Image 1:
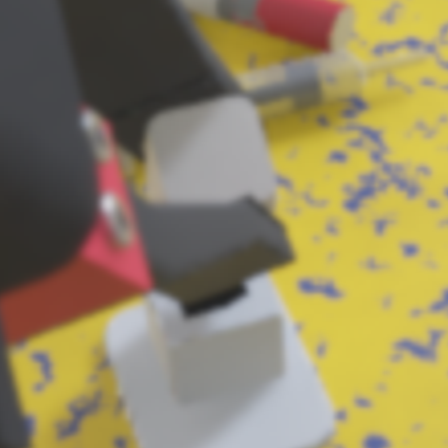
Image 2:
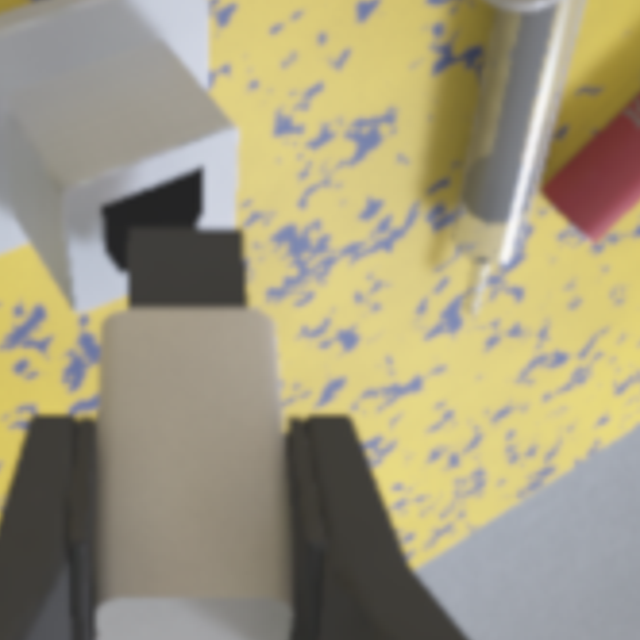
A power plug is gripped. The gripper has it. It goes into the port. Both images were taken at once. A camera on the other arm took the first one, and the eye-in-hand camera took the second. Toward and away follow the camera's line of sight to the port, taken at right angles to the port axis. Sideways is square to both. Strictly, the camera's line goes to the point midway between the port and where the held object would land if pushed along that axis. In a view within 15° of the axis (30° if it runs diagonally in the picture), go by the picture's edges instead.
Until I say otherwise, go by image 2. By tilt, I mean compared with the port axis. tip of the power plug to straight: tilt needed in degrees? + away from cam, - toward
-14°
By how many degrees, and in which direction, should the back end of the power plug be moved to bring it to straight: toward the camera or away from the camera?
14°, away from the camera
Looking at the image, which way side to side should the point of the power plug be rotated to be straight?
Left
